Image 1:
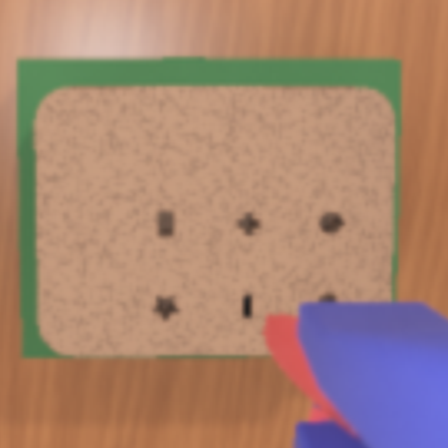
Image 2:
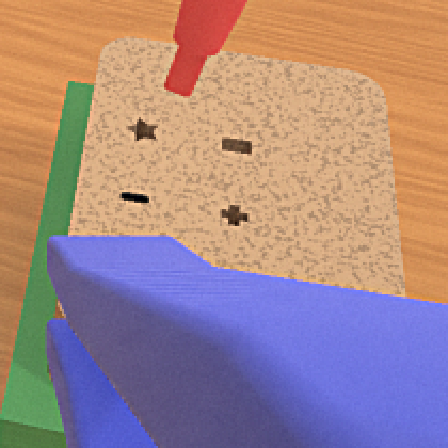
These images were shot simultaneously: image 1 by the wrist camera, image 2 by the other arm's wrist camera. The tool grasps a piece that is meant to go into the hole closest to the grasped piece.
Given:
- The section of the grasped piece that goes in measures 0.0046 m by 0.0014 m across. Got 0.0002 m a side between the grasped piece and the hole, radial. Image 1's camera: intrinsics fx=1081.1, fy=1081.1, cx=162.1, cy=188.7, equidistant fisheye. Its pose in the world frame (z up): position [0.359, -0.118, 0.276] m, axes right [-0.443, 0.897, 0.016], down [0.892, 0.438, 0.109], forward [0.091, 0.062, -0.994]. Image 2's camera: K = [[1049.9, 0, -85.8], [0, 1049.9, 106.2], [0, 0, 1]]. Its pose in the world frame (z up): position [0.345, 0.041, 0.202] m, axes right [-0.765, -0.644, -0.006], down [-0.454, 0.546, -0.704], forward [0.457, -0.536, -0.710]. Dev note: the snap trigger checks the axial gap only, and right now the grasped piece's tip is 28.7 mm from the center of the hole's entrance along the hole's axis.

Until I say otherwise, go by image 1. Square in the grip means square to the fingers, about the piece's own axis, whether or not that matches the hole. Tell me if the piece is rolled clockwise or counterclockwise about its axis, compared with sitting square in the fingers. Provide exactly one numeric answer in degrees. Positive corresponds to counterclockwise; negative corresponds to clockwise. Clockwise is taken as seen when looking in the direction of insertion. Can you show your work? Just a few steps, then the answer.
Across its tip, its midline runs from [265, 337] to [270, 313]
Square in the fingers, that would run from [268, 337] to [268, 313]
So it's rolled about 12° clockwise
Answer: -12

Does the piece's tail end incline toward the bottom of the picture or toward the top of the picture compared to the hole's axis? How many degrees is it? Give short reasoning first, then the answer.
Tip at [268, 325]
20 mm back along its center line: [290, 342]
If it were straight, that would be at [281, 353]
The difference has a component of 10.7 px toward the top of the picture
At about 5.83 px/mm, that's 10.7 / 5.83 = 1.8 mm
Its tail end leans asin(1.8 / 20) = 5° that way, so its tip points toward the bottom of the picture
Answer: 5° up

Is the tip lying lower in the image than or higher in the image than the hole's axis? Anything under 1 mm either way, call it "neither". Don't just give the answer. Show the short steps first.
Tip at [268, 325], hole at [247, 306]
Gap along the axis ≈ 28.7 mm
Pushed straight in, it lands at [252, 293]
Its miss has a component of 13.0 px toward the top of the picture
Scale that way ≈ 4.66 px/mm
Offset = 13.0 / 4.66 = 2.8 mm
Answer: Higher

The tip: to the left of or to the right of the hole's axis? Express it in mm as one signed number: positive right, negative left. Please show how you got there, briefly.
Tip at [268, 325], hole at [247, 306]
Gap along the axis ≈ 28.7 mm
Pushed straight in, it lands at [252, 293]
Its miss has a component of 5.0 px right
Scale that way ≈ 4.74 px/mm
Offset = 5.0 / 4.74 = 1.1 mm
Answer: 1.1

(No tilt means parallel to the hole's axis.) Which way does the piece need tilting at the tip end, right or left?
Right

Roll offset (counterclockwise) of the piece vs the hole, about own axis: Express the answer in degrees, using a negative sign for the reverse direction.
-12
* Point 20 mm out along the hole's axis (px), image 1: [257, 329]
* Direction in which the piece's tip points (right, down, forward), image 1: [-0.09, -0.02, 1.00]
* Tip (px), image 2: [177, 90]
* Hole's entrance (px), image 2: [134, 197]
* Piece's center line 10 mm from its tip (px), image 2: [194, 48]
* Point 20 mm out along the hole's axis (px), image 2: [151, 120]
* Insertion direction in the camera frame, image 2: [0.01, 0.70, 0.71]
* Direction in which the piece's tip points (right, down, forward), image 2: [-0.06, 0.63, 0.77]
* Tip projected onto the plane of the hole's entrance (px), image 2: [149, 204]

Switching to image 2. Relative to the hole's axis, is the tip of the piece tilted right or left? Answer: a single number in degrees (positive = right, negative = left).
-6

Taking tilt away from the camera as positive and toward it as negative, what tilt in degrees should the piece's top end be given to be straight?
+4°

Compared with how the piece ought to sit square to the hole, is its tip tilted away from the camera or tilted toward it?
Away from the camera

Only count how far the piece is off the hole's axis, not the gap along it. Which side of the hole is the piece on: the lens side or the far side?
the lens side

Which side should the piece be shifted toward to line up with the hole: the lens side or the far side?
the far side
